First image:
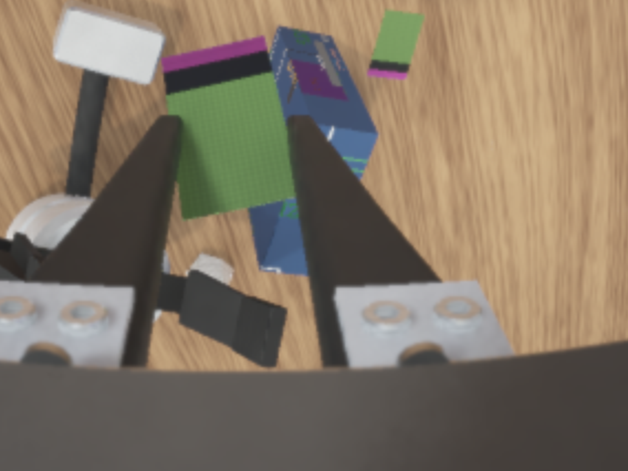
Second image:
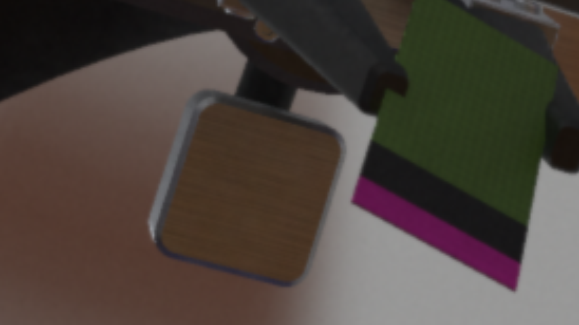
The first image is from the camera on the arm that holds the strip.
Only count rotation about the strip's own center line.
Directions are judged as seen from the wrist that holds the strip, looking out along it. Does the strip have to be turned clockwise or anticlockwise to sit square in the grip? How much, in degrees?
clockwise, 9°
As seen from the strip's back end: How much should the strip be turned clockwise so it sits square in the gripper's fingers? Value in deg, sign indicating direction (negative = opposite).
+9
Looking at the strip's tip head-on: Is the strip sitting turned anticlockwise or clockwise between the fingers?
clockwise
